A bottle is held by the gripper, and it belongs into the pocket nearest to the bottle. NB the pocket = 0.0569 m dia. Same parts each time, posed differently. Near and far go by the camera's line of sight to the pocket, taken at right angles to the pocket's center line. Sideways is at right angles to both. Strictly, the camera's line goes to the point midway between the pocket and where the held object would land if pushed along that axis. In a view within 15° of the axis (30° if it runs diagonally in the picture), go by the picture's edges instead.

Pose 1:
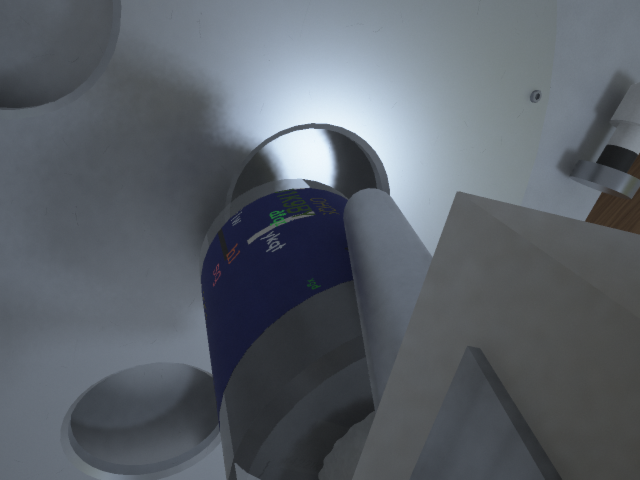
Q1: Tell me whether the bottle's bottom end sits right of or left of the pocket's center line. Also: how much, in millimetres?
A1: 13.3 mm left

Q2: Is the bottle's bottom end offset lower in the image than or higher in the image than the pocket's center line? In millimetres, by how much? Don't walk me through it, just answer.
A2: 9.5 mm lower

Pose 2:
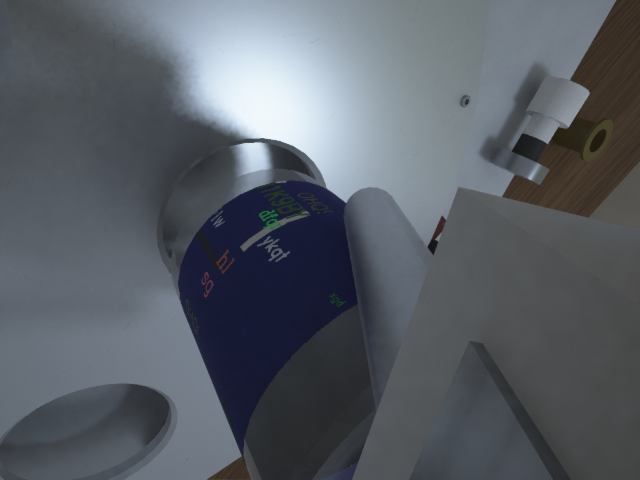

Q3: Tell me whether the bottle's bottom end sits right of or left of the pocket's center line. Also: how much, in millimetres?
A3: 2.2 mm left

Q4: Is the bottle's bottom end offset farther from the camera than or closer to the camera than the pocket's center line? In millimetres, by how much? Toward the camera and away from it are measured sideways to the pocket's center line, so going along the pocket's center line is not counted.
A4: 1.6 mm closer

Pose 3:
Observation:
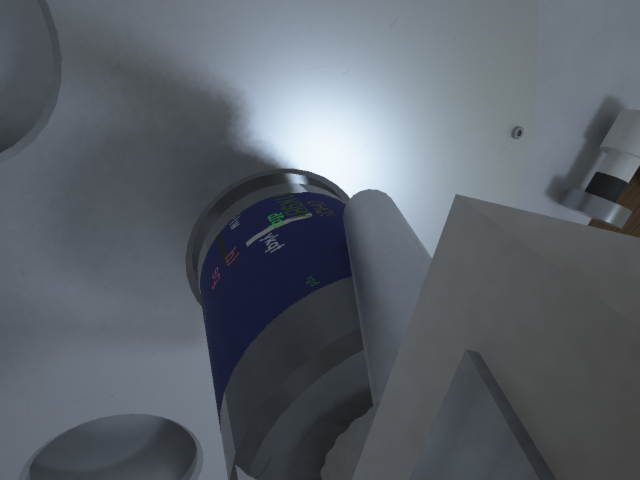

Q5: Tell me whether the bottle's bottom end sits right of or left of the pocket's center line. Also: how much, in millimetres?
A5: 0.2 mm right

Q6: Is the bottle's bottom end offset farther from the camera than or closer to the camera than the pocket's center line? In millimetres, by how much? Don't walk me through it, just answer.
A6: 0.2 mm closer

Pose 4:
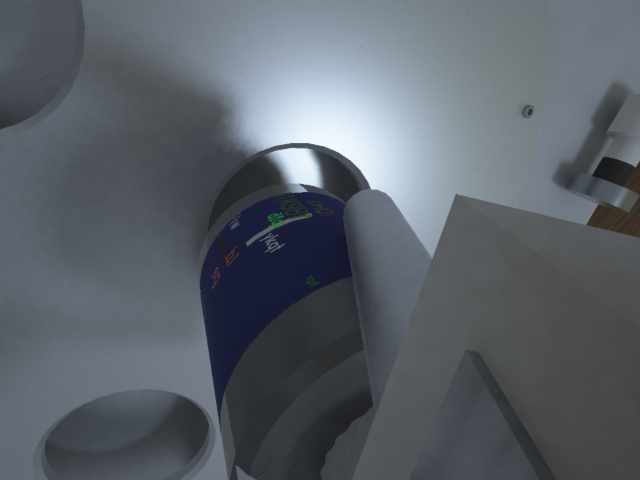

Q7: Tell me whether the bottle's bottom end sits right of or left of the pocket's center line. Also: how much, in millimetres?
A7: 5.8 mm left

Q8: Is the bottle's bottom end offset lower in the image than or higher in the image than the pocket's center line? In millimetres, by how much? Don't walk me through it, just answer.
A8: 6.6 mm lower

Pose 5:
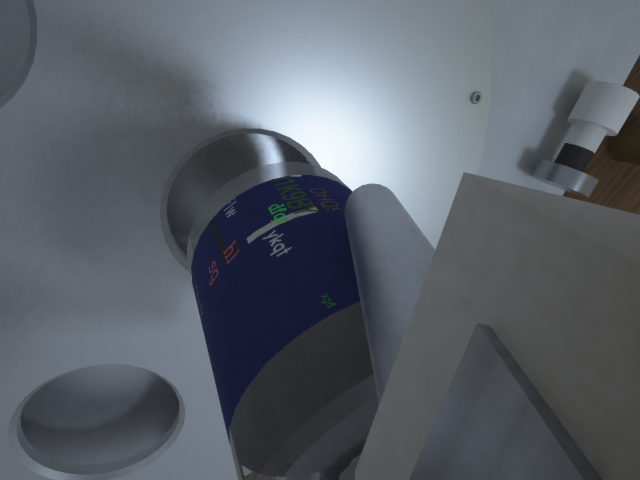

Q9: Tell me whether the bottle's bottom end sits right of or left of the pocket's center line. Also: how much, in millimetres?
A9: 3.0 mm right

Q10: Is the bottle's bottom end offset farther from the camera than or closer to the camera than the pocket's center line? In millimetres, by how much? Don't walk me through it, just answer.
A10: 2.3 mm farther

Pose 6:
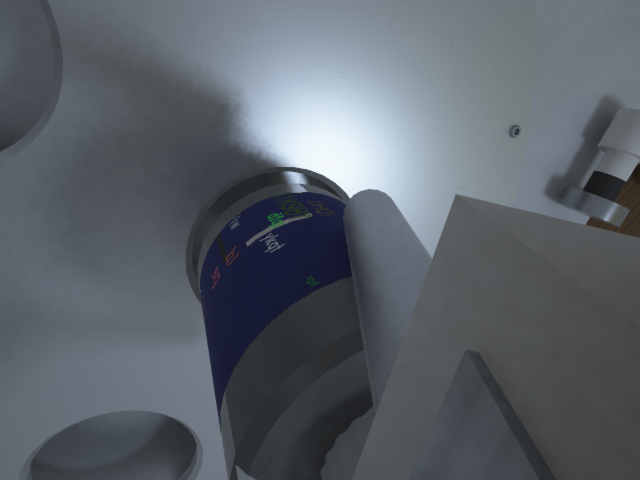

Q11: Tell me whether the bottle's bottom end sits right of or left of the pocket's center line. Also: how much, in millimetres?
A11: 0.0 mm

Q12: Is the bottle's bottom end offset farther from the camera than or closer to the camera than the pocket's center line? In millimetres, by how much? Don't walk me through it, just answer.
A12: 0.0 mm

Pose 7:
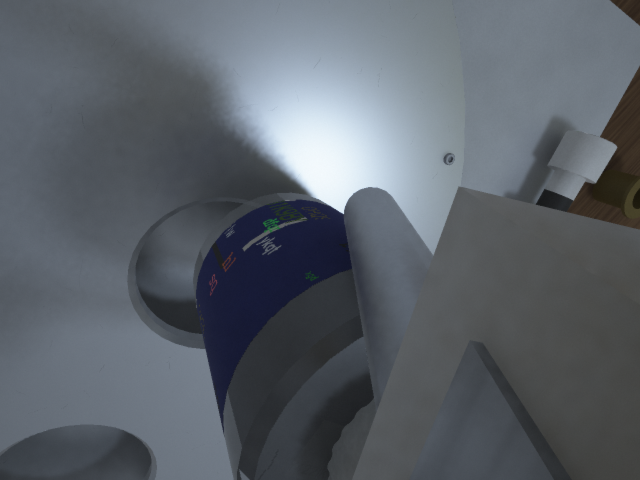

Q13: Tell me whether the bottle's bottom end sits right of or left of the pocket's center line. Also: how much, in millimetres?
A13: 18.7 mm right

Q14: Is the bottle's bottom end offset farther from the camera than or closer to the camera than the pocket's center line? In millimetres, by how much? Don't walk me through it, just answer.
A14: 3.4 mm closer

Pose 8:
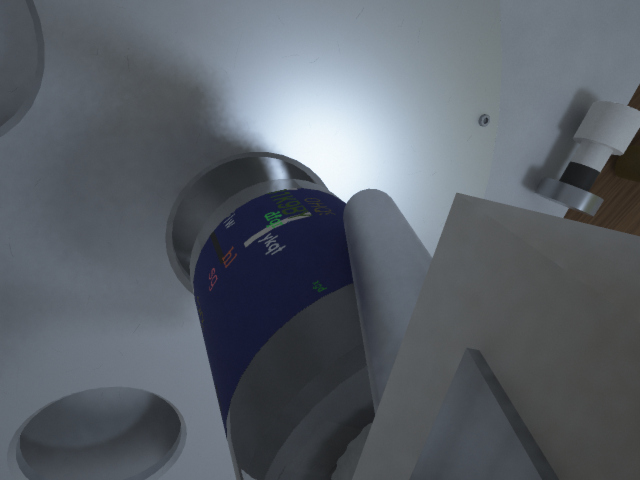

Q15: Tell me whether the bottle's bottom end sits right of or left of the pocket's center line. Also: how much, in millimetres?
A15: 2.6 mm right

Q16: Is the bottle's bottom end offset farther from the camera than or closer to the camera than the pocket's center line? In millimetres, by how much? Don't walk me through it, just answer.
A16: 1.9 mm farther
